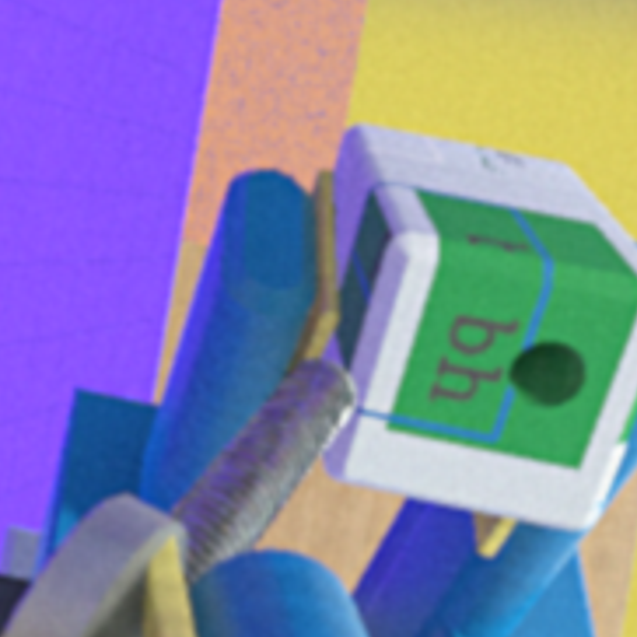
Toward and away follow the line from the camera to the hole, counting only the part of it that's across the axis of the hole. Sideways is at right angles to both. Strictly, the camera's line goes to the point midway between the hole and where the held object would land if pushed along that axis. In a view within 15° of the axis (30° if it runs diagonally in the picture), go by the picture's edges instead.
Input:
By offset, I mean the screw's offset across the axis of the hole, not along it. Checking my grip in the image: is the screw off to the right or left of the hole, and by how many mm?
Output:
Left, 17.9 mm
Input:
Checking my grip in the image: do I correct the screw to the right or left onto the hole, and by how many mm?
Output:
Right, 17.9 mm
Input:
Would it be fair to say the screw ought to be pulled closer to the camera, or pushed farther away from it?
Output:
pushed
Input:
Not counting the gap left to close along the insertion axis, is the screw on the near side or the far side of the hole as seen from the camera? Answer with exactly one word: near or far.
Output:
near
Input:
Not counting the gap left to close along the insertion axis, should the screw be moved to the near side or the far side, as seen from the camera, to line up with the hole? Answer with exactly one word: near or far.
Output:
far
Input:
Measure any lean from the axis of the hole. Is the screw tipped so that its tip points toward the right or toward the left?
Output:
Its tip points toward the right.
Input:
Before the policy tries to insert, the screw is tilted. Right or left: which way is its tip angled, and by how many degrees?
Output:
Right, 24 degrees
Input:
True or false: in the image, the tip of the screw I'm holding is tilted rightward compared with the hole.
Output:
True
